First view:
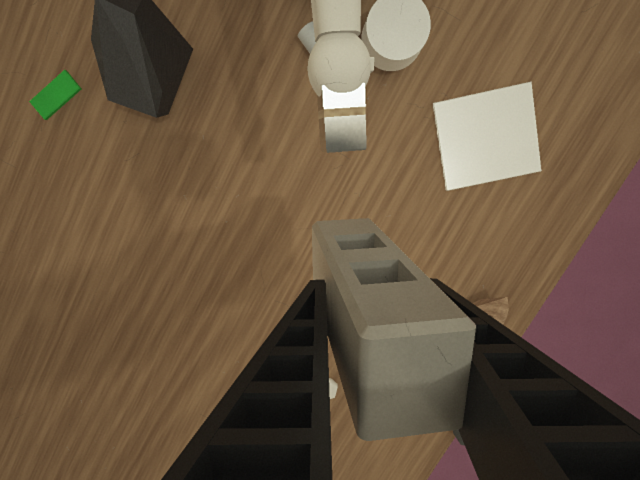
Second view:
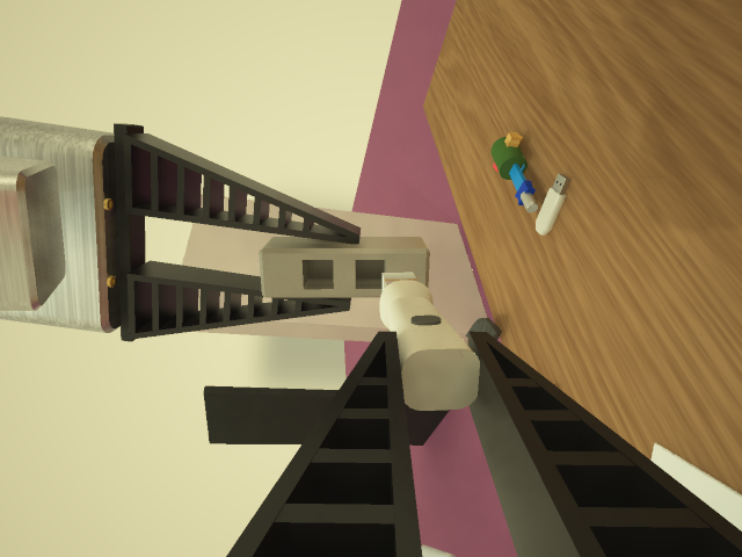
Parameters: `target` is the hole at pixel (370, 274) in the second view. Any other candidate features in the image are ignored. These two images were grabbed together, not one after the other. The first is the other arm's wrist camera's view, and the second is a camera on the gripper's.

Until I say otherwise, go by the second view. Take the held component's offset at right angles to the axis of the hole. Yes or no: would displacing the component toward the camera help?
No

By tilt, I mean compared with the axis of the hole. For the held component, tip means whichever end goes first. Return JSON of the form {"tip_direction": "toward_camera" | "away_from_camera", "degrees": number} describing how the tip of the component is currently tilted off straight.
{"tip_direction": "away_from_camera", "degrees": 2}

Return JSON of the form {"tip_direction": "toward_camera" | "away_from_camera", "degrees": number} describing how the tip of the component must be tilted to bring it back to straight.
{"tip_direction": "toward_camera", "degrees": 2}

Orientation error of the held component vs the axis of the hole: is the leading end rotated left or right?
left

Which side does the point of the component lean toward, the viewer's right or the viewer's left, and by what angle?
The viewer's left, 4°

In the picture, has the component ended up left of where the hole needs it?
No

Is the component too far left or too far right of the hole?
right
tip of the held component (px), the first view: (342, 150)
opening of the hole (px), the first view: (359, 241)
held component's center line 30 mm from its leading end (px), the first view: (337, 37)
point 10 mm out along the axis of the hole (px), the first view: (359, 207)
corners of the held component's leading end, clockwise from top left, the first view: (321, 151), (356, 149), (365, 149), (327, 152)
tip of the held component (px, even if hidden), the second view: (396, 287)
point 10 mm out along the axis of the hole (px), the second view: (370, 282)
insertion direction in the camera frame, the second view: [-0.01, -0.31, 0.95]
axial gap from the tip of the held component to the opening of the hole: 24.8 mm
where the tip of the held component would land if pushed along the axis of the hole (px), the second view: (392, 267)
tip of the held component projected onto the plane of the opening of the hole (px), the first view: (342, 232)

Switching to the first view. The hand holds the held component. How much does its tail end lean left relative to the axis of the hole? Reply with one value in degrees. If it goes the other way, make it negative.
+3

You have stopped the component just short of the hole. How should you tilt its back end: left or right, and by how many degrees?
Right, 3°

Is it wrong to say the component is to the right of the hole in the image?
Yes

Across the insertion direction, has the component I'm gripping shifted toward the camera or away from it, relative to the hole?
It has shifted away from the camera.

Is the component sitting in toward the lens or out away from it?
out
